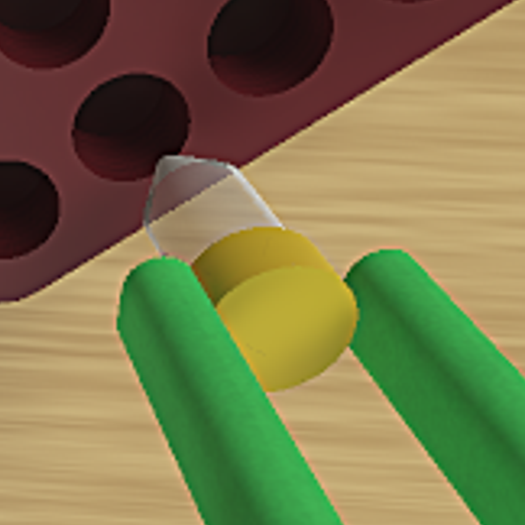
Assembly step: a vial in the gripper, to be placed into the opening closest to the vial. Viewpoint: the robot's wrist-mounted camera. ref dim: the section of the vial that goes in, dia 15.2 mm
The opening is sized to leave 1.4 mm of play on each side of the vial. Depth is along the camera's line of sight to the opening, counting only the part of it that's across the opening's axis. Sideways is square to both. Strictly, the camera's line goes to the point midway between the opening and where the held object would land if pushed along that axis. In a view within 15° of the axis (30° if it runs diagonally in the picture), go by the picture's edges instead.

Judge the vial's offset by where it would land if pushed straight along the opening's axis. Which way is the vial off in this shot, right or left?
It's off to the right.
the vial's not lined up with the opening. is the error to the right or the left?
to the right
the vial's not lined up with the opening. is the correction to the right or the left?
to the left
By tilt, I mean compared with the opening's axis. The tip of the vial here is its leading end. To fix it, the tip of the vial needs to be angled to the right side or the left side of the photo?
It needs to be angled to the right side.
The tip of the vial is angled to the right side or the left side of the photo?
It is angled to the left side.
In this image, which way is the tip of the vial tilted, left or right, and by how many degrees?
Left, 2 degrees
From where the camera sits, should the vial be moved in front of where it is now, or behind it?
in front
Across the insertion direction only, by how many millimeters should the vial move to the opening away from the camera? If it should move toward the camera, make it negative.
-6.0 mm
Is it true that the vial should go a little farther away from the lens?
No
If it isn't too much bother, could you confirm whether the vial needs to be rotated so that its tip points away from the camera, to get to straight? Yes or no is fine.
Yes
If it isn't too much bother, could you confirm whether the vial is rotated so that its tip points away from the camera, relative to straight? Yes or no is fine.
No
